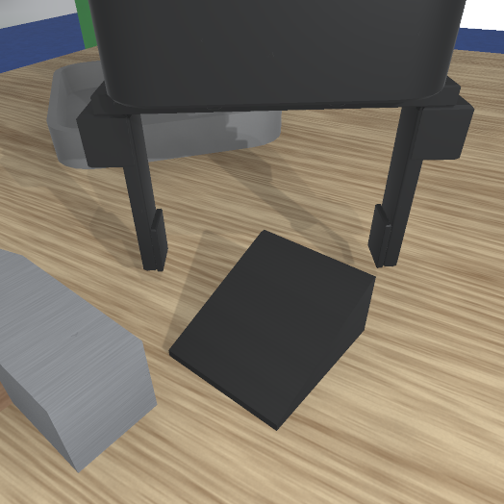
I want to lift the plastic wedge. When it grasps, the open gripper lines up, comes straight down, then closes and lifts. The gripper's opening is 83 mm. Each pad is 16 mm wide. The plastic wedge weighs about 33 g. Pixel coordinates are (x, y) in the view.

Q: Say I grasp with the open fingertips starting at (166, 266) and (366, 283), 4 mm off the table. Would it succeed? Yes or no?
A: No
